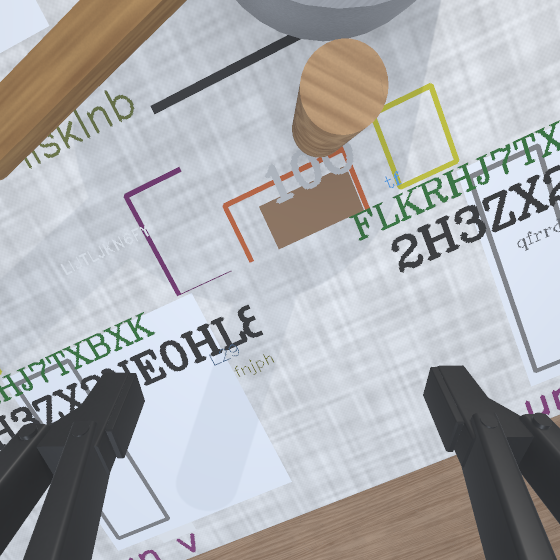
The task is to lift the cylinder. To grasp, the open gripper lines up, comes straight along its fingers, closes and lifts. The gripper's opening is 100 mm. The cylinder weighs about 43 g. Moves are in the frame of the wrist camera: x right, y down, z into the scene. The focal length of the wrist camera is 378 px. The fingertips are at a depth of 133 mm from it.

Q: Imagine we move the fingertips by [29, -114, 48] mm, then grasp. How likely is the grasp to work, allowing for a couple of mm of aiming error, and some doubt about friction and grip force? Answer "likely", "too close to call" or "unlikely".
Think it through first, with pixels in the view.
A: Open fingertips: [239, 119] and [448, 114]
Their height above the table: 44 mm
Way in: clear.
The fingers overlap it by 45 mm from their tips.
Width at the pads: 32 mm
Once gripped, the pads press on it head-on.
Weight: about 43 g
Center of mass: [328, 113]
The pads can hold that.
Answer: likely

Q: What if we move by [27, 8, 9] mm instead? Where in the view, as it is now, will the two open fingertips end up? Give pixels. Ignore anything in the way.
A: [220, 401] and [487, 395]

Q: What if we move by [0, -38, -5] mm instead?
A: [135, 279] and [432, 272]

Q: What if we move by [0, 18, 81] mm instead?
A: [193, 377] and [370, 373]

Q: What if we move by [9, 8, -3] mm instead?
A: [163, 412] and [455, 406]
